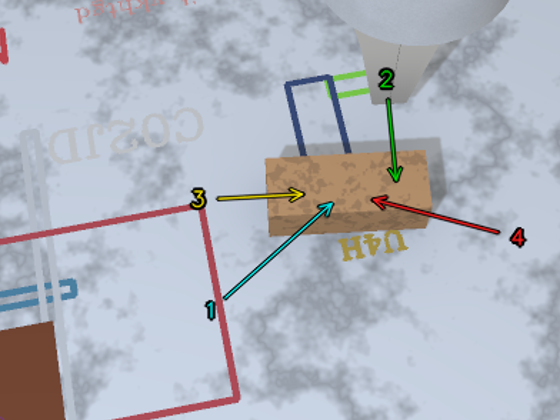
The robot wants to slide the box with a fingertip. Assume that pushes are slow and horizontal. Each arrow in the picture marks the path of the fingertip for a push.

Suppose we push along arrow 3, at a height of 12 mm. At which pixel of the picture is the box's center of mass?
[346, 193]

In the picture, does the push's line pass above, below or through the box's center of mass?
Through it

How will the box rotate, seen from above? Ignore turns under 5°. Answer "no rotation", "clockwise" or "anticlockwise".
no rotation
